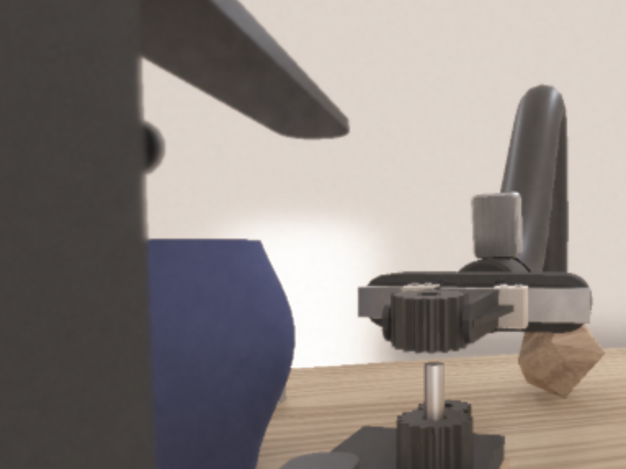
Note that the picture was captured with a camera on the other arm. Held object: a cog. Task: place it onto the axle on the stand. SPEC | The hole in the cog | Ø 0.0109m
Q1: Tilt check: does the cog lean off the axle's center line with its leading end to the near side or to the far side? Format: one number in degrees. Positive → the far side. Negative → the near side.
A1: 3

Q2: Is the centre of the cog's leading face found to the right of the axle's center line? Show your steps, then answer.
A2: Leading end at [429, 345], axle at [434, 363]
Gap along the axis ≈ 7.8 mm
Pushed straight on, it lands at [429, 363]
Its miss has a component of 4.5 px left
Scale that way ≈ 2.29 px/mm
Offset = 4.5 / 2.29 = 2.0 mm
So: no

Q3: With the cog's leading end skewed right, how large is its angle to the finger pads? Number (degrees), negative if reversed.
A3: -1

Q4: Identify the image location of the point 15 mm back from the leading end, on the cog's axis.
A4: [429, 311]

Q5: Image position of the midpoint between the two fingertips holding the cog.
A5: [424, 325]

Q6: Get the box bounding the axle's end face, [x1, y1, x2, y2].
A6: [424, 361, 444, 365]

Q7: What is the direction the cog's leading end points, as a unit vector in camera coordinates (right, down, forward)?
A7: [0.00, 0.99, 0.11]

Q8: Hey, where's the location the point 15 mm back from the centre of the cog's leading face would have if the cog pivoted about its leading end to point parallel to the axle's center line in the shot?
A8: [429, 311]
